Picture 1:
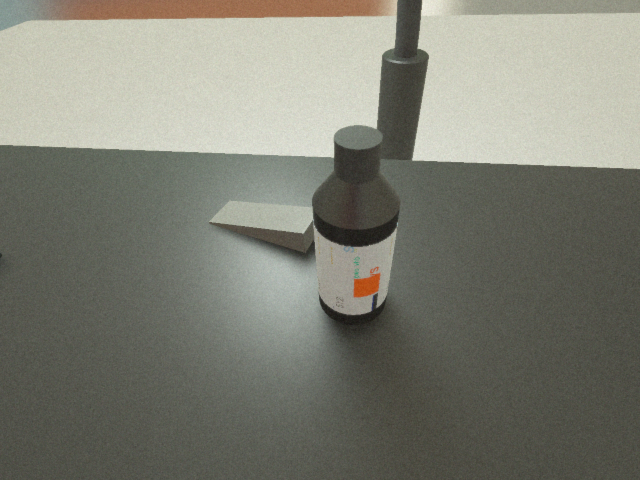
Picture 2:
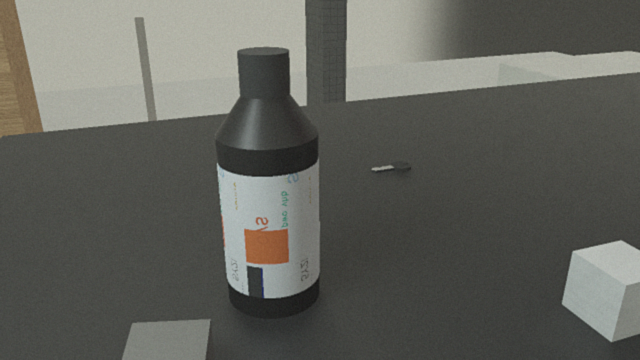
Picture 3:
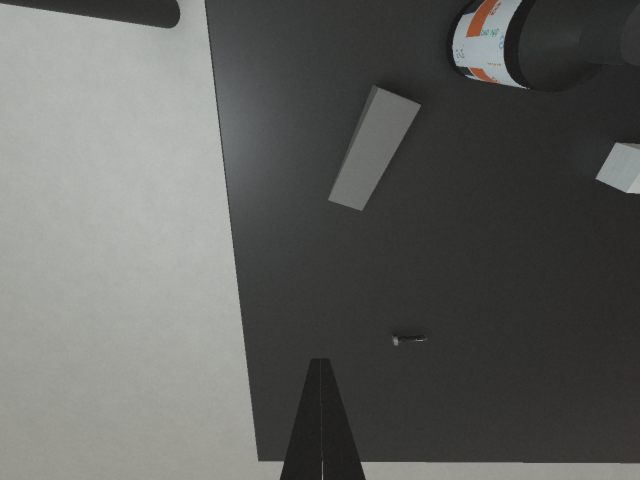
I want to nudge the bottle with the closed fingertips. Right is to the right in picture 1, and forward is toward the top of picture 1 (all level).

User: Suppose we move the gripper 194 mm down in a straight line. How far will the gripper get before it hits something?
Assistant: All the way
